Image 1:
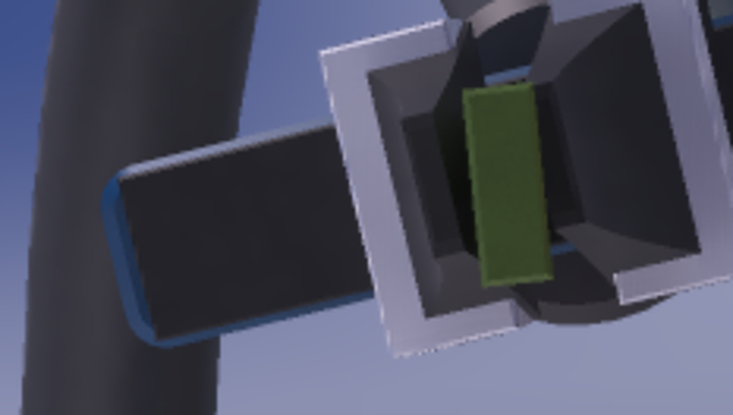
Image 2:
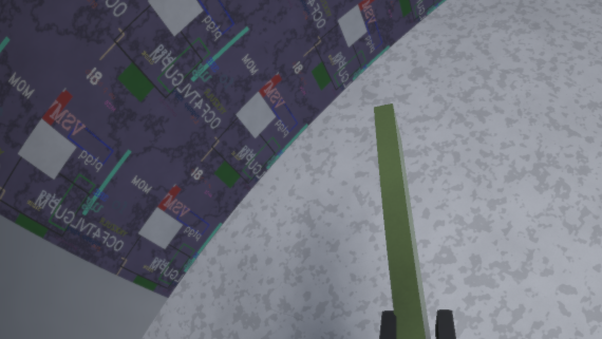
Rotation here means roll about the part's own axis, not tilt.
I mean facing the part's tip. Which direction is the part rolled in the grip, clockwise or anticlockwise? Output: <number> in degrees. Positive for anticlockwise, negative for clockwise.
-7
